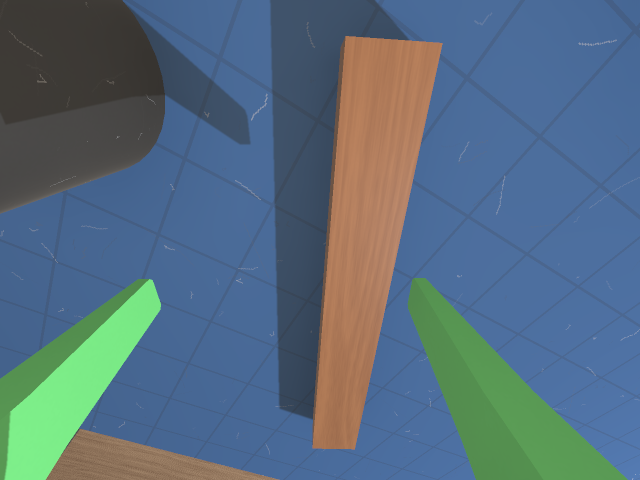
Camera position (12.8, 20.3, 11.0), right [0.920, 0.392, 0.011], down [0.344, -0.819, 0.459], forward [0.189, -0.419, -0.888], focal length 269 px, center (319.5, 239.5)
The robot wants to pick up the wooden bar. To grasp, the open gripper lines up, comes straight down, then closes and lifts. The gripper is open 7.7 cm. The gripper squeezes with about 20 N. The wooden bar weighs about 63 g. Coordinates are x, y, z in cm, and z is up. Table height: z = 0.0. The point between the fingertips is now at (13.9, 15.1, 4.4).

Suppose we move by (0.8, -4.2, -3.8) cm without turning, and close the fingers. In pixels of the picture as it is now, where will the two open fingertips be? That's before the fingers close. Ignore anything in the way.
(201, 311) and (355, 310)

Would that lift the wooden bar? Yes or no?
No
